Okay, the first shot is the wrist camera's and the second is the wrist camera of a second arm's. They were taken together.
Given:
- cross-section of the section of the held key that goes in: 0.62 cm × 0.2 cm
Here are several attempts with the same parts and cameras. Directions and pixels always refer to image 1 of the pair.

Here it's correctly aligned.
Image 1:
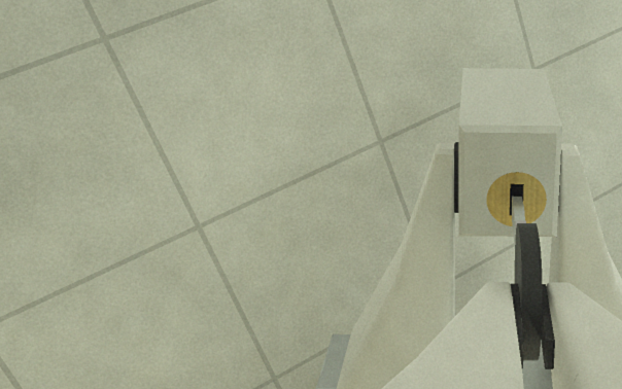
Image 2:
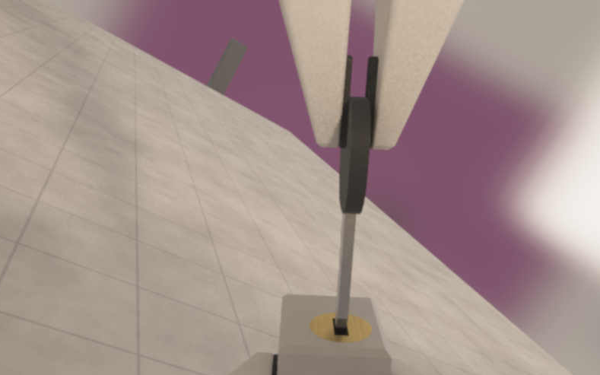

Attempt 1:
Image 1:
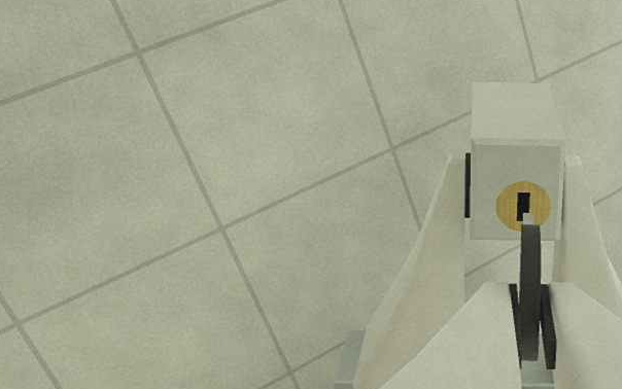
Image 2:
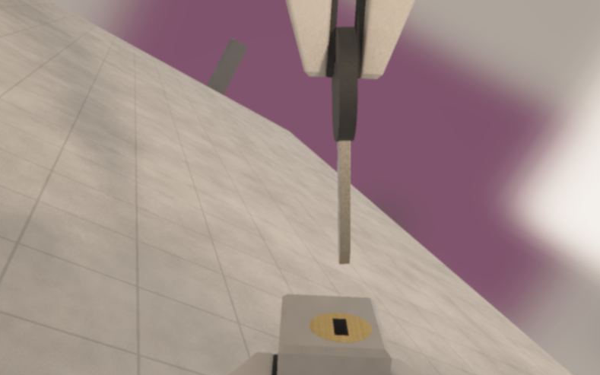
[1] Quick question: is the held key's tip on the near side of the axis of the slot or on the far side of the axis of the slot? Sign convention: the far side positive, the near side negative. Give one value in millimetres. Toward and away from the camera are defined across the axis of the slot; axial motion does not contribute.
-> -3.3

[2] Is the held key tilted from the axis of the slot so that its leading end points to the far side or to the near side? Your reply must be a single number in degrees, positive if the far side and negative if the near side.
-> 7

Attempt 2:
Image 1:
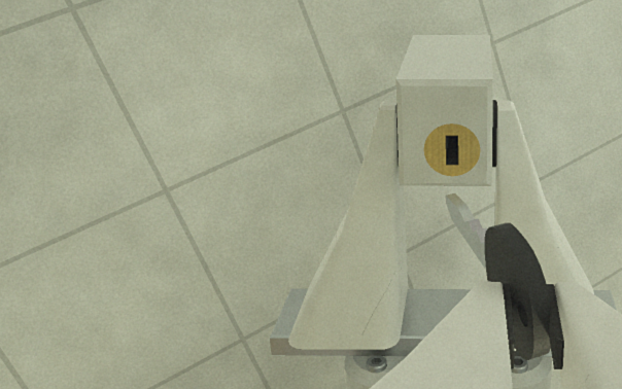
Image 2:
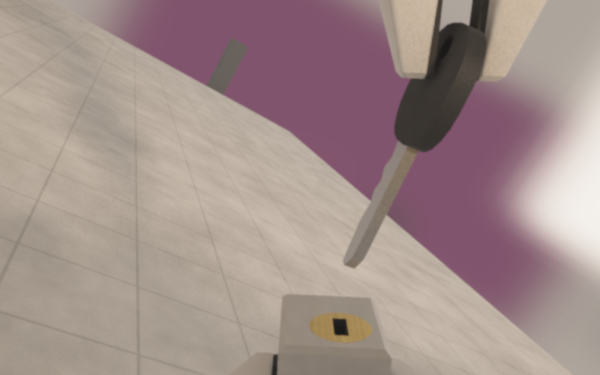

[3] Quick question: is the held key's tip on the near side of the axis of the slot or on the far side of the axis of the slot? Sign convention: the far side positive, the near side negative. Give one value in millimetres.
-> 4.5

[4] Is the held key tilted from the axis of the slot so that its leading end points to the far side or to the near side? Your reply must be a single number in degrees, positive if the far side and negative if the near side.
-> -1
